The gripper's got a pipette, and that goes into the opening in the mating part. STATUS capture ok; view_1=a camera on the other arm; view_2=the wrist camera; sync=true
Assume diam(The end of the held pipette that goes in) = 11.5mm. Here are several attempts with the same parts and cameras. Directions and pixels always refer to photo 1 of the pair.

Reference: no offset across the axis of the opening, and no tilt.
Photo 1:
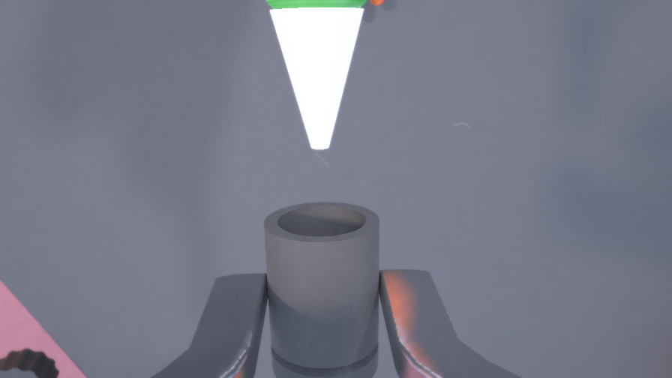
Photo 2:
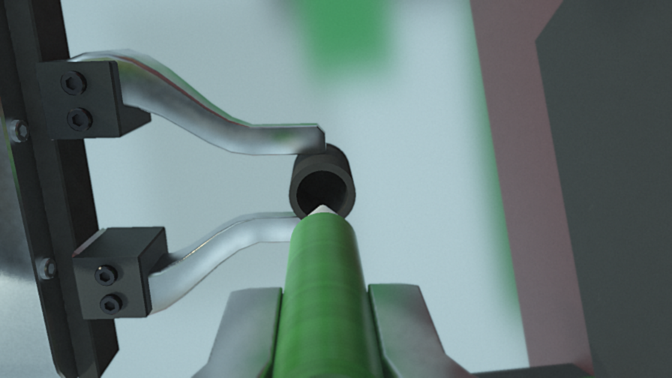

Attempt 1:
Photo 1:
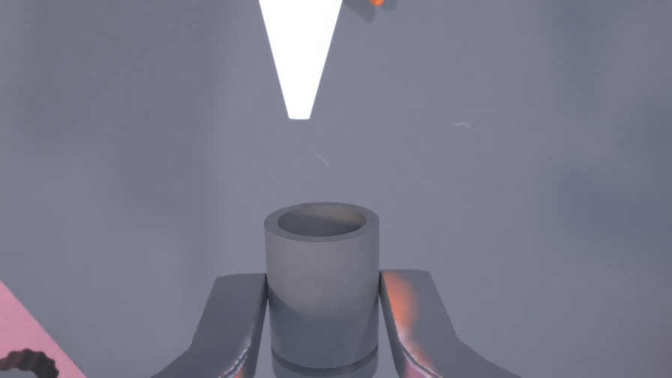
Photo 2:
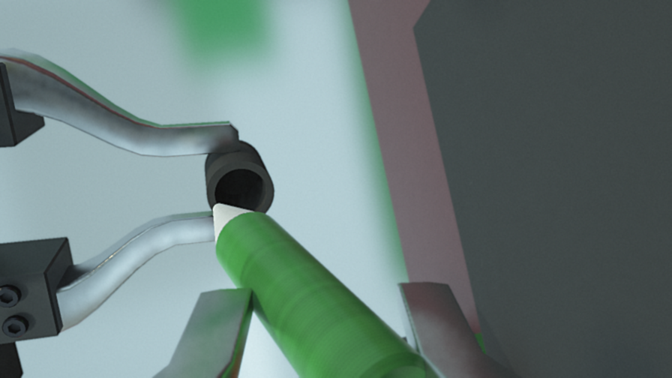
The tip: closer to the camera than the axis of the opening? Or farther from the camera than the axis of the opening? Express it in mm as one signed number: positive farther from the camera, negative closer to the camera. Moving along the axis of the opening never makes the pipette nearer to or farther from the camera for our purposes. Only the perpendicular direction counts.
-5.7
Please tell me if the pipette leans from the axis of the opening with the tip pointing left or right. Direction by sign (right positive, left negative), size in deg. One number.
-2
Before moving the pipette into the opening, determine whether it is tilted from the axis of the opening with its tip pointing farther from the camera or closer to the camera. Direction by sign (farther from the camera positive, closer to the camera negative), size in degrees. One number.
-14
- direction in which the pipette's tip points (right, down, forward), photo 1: [-0.01, 1.00, 0.04]

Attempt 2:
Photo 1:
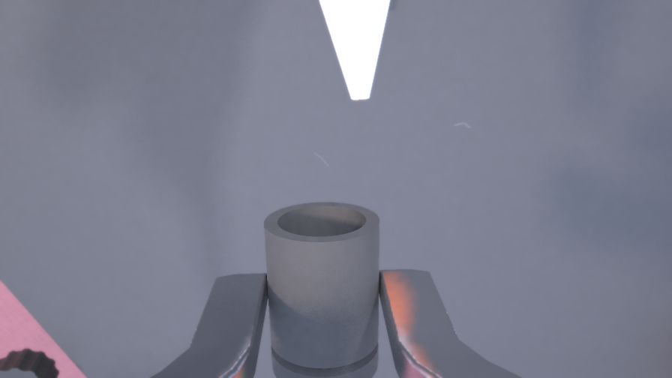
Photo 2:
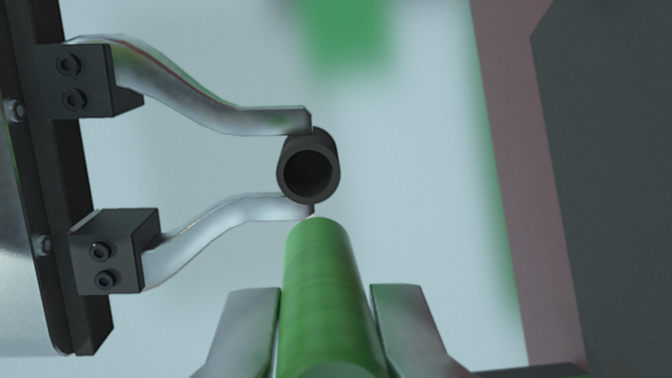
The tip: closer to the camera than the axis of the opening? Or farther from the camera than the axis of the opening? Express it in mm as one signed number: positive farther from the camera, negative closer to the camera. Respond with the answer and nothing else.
1.7
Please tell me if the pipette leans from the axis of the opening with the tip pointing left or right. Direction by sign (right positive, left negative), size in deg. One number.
3
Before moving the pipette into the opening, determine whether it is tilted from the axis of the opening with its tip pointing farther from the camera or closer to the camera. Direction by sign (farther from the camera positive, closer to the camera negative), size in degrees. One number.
-2
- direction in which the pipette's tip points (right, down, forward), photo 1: [0.06, 0.97, 0.25]

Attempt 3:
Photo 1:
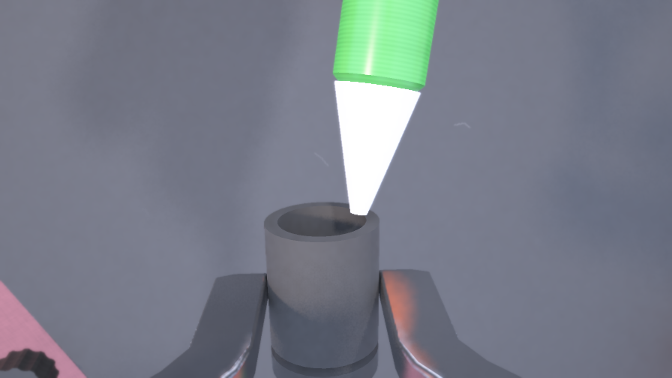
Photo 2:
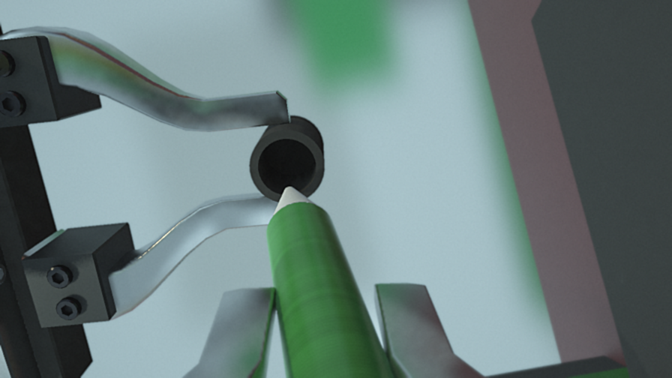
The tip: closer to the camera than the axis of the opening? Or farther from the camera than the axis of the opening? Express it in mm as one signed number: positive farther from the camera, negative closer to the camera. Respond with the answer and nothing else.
0.1
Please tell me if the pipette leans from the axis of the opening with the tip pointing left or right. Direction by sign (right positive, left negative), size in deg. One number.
-9
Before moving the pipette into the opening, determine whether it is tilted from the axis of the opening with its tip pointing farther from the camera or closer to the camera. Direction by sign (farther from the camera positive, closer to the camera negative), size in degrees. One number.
-9
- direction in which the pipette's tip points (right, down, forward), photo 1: [-0.14, 0.98, 0.14]

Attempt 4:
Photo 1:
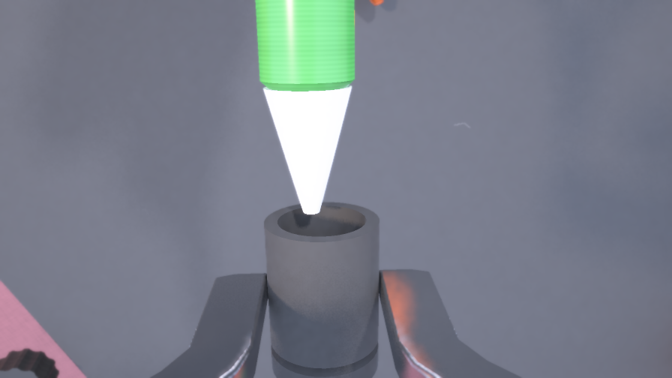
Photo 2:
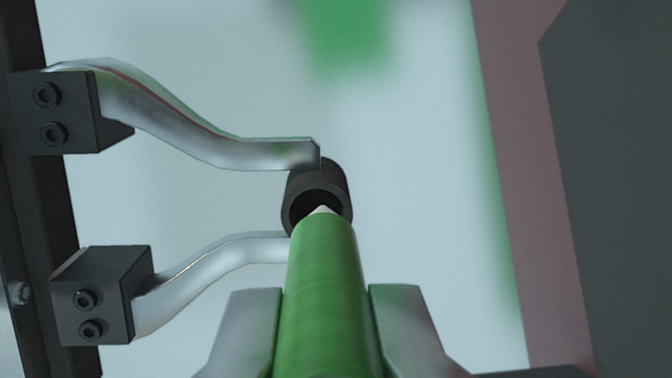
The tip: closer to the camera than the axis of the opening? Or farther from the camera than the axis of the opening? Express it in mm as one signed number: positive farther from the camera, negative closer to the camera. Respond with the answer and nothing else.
1.3
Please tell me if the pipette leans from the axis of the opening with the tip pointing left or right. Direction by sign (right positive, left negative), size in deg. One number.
0
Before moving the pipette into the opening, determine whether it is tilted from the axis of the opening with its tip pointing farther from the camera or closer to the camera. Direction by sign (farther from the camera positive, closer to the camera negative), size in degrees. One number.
0
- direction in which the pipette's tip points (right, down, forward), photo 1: [0.01, 0.96, 0.29]

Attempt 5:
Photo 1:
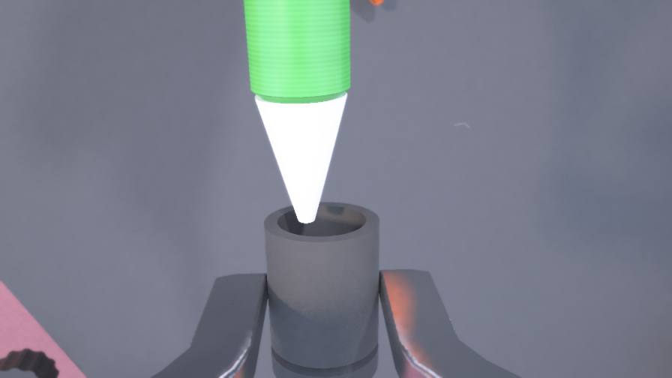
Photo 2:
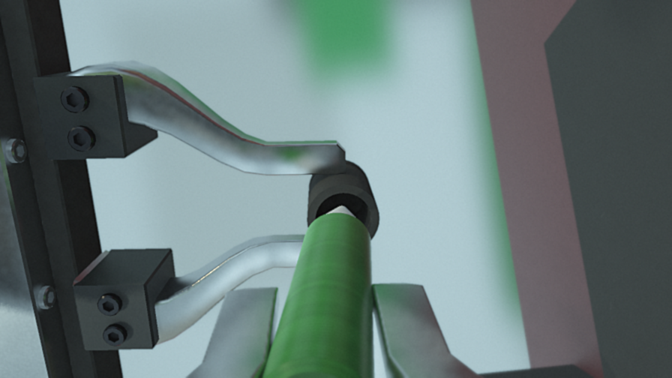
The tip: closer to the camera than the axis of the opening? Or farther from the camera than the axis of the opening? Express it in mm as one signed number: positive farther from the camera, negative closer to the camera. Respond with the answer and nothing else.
-0.3
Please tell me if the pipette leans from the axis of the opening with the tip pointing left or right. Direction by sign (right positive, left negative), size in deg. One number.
0
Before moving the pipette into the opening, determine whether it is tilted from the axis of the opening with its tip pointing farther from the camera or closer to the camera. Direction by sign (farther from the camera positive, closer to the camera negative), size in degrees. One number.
5
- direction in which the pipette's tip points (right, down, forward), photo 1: [0.02, 0.93, 0.37]
